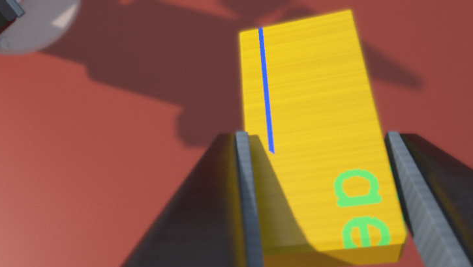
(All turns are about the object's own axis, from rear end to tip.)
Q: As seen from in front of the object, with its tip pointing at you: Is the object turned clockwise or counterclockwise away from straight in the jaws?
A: Clockwise
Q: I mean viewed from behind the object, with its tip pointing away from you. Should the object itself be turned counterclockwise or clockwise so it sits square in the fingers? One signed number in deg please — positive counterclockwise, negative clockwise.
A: -15
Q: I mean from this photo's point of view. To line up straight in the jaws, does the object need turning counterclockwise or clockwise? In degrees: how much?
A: 15° clockwise
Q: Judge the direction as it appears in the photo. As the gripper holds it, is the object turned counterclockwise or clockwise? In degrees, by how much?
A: 15° counterclockwise
